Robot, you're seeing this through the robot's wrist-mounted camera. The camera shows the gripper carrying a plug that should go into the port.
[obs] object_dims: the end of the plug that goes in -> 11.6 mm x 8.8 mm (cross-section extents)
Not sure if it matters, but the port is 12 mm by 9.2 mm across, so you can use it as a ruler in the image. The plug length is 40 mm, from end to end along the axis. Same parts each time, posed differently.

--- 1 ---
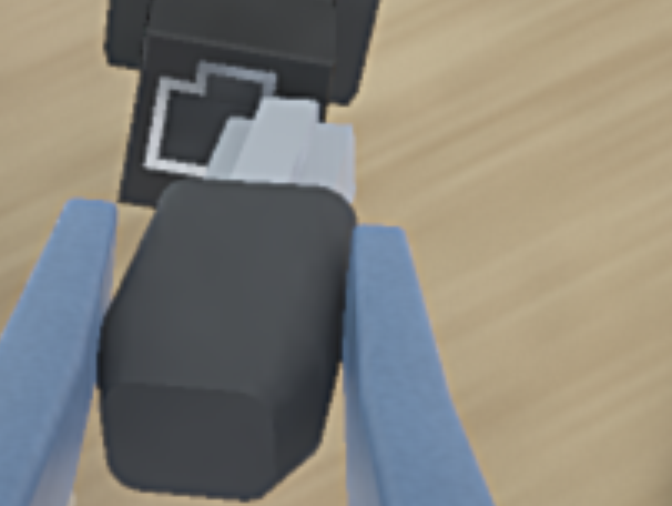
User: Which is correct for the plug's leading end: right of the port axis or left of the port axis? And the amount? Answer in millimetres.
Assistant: right, 6.3 mm

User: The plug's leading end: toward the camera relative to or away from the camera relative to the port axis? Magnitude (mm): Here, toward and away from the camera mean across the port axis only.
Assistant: away, 0.4 mm

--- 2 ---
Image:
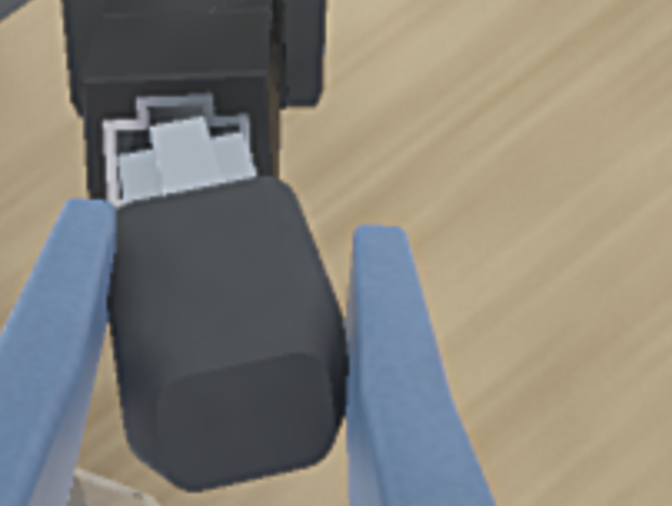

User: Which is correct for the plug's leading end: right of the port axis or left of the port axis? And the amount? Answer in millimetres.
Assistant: right, 0.8 mm

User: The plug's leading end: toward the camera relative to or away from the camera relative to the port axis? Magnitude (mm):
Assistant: toward, 1.5 mm

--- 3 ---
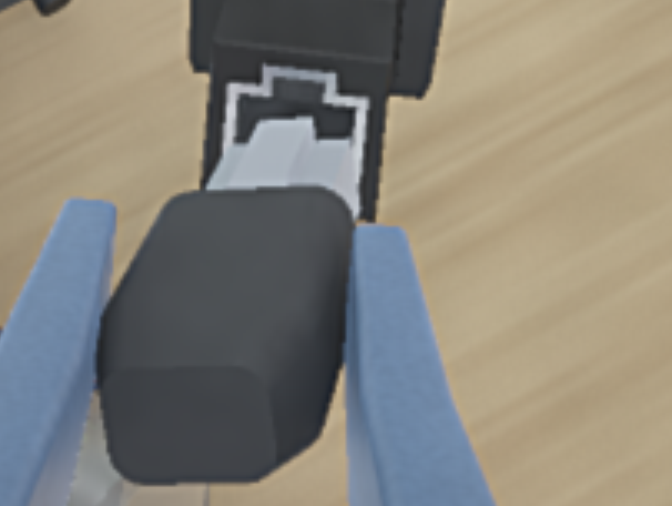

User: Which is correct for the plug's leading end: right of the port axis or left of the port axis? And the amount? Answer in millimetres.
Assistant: right, 0.8 mm

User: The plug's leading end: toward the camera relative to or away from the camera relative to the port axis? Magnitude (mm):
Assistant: toward, 1.8 mm

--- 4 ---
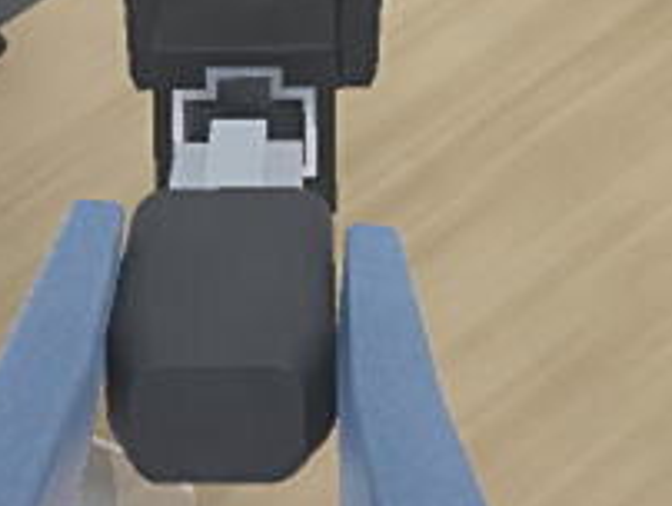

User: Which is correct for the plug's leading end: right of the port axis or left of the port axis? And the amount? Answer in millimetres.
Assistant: 0.0 mm

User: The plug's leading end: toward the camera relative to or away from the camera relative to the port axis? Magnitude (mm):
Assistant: 0.0 mm
